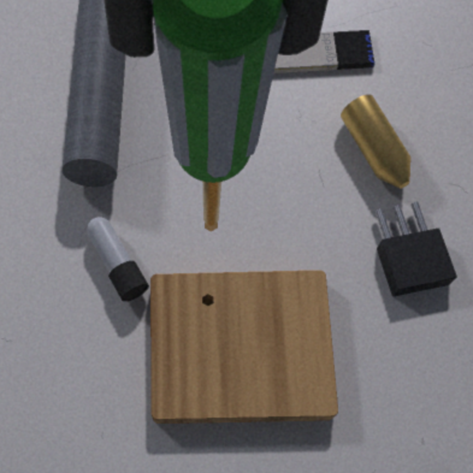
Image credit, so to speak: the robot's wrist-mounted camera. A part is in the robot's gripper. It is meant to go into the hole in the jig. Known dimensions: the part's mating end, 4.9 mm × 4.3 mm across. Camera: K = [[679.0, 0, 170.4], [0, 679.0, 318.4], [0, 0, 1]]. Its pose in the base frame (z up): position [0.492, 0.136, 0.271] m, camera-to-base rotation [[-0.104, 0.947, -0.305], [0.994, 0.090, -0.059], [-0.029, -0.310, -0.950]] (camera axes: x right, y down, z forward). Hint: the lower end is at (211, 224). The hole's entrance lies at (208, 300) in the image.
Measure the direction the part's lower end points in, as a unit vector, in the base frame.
[-0.24, 0.00, -0.97]
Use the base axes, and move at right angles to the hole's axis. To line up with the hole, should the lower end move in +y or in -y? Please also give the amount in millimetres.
+y, 0.9 mm
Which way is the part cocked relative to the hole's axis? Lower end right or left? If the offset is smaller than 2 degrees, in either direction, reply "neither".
neither
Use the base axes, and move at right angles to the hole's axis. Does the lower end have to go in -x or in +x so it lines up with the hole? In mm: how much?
+x, 5.8 mm
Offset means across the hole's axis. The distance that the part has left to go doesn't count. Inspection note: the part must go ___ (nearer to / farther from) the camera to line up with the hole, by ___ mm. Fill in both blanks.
Nearer to, 5.9 mm
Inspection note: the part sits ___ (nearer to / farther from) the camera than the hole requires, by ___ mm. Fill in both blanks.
Farther from, 5.9 mm
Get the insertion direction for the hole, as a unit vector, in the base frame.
[0.00, 0.00, -1.00]
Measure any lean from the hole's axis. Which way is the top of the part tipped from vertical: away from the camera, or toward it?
toward
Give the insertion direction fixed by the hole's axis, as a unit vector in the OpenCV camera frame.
[0.03, 0.31, 0.95]
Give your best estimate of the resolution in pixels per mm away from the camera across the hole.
2.3
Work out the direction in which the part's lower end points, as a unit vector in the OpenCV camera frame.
[0.05, 0.07, 1.00]
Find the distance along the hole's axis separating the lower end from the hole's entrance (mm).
57.7 mm
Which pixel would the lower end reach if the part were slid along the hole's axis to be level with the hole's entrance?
(207, 286)
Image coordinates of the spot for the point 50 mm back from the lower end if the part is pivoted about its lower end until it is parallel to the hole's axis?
(216, 140)
